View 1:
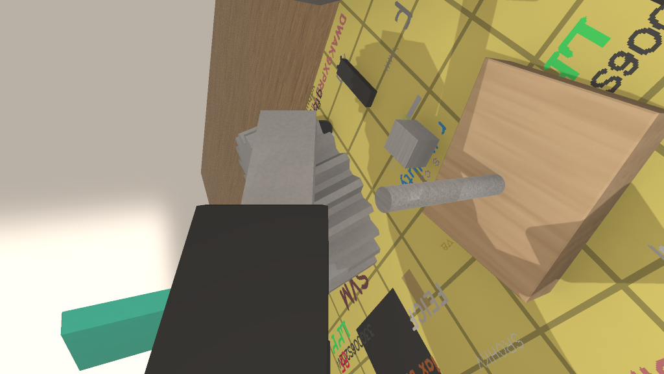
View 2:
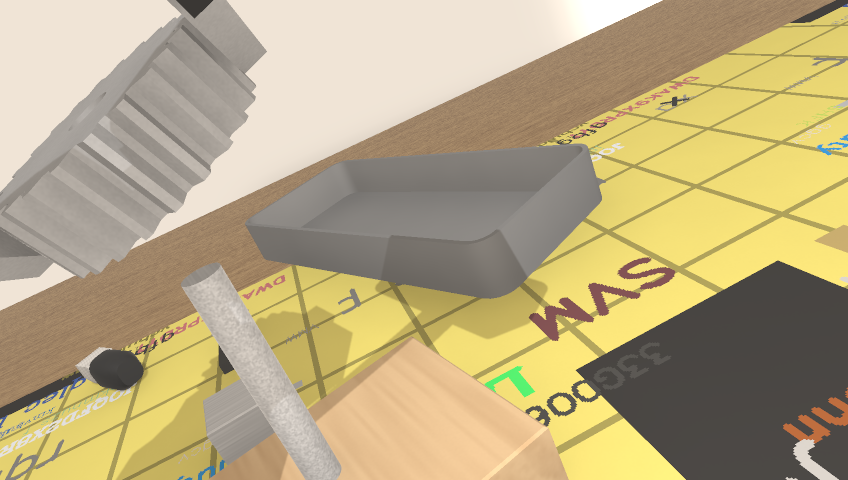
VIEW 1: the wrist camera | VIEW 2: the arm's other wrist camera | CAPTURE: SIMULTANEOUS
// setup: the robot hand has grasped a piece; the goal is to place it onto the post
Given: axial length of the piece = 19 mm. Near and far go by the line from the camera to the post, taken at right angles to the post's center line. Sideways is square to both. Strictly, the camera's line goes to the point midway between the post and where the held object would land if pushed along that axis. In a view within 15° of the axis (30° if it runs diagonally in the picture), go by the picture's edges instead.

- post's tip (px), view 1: (382, 199)
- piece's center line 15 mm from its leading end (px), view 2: (105, 125)
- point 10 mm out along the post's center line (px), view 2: (178, 238)
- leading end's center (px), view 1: (326, 191)
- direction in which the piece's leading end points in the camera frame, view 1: [0.83, -0.43, 0.35]
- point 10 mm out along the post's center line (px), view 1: (361, 202)
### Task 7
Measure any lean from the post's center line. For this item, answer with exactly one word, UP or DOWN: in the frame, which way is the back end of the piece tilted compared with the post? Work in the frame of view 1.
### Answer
DOWN
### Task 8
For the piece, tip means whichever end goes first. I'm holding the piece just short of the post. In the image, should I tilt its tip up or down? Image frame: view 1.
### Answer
Down
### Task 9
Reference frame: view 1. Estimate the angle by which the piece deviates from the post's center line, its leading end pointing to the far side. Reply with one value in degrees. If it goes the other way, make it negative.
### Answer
-9
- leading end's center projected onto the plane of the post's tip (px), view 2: (217, 261)
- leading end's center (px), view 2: (163, 171)
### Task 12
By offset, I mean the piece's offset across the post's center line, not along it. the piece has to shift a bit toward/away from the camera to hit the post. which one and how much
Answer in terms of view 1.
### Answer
away, 1.1 mm
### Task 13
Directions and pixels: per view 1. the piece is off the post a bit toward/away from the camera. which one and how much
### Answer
toward, 1.1 mm
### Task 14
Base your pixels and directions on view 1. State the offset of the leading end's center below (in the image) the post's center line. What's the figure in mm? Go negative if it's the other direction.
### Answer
-5.2
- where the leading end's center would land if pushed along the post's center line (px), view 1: (383, 185)
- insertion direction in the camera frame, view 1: [0.86, -0.09, 0.50]
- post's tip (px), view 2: (200, 274)
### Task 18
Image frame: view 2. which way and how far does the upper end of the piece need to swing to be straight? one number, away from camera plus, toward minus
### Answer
+6°
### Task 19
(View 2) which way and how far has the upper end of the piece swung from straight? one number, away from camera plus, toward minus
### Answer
-6°
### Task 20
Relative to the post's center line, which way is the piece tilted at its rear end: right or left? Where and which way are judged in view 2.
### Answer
left
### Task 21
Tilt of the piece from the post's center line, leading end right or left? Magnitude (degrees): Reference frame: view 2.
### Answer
right, 21°
